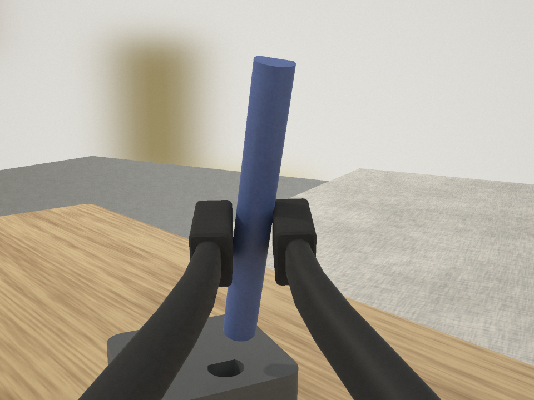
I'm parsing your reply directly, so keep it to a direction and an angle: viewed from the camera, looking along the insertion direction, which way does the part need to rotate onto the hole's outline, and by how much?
counterclockwise 33°
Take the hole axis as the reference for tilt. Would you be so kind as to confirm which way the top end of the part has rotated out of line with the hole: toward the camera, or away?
Toward
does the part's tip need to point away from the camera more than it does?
no
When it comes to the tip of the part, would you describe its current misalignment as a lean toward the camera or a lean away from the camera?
Away
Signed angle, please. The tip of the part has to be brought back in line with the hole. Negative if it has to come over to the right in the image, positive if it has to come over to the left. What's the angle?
-5°
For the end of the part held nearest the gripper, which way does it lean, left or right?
right
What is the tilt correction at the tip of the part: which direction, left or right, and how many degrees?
Right, 5°
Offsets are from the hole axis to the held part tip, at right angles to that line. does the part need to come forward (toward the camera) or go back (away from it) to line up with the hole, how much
forward, 1.2 mm
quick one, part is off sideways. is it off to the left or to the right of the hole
to the right
